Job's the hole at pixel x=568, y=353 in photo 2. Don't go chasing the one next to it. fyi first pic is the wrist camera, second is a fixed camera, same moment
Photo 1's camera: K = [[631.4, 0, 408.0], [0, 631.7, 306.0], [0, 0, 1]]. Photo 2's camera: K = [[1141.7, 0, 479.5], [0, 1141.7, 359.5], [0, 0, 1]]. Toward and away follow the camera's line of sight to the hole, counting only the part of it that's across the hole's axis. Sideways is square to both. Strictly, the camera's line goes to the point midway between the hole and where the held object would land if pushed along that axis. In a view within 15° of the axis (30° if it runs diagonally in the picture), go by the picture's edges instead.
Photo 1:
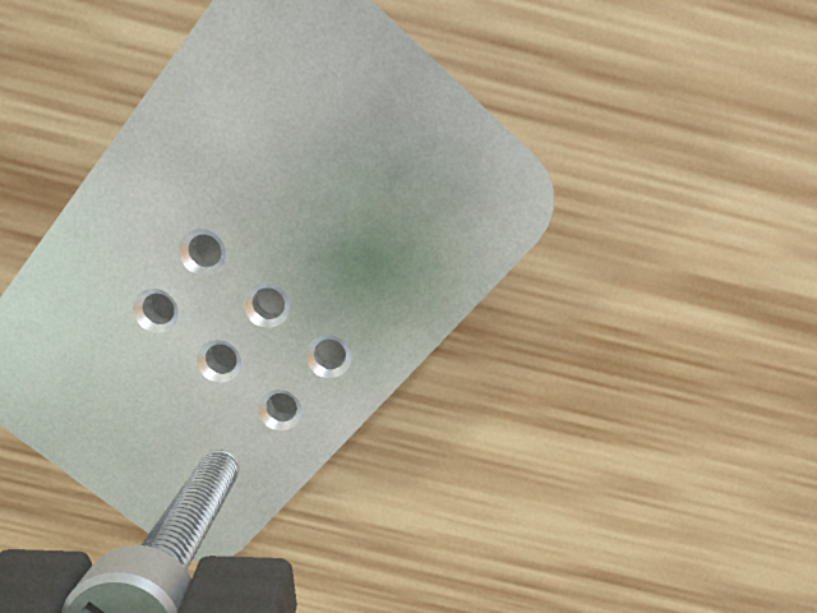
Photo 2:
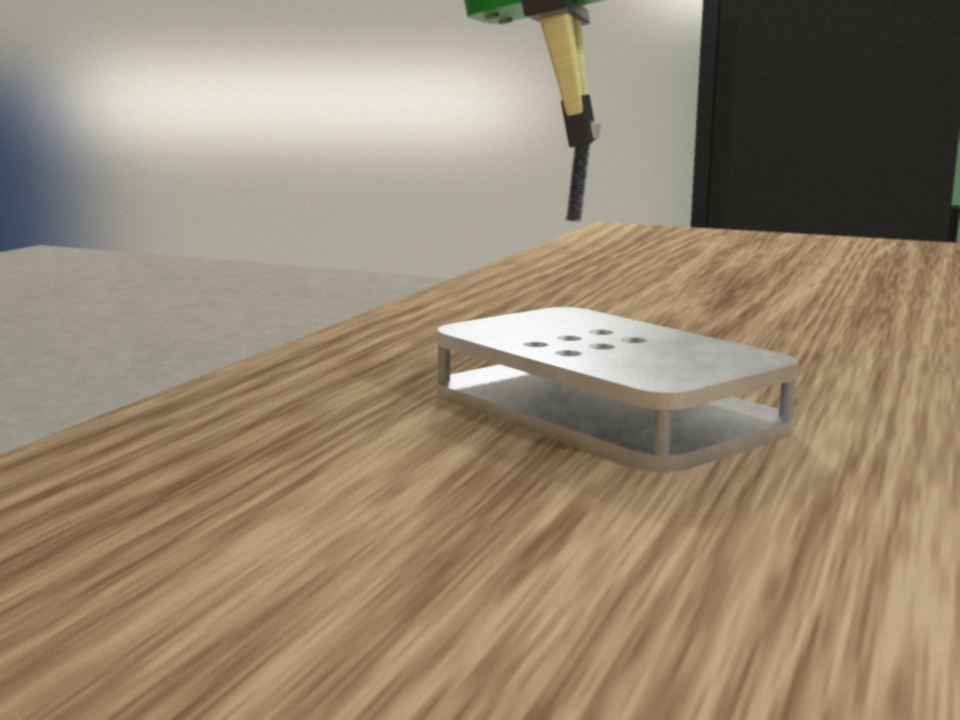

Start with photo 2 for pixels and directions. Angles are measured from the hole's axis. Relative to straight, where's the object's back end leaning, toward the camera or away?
It's leaning toward the camera.

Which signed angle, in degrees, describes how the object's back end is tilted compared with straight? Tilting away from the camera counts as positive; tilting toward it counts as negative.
-4.2°

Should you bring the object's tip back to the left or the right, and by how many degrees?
The right, 5.0°

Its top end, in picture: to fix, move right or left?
left

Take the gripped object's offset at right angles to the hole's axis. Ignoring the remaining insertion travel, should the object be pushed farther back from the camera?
No.

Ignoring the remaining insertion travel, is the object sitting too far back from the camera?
Yes.

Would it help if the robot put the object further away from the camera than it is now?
No
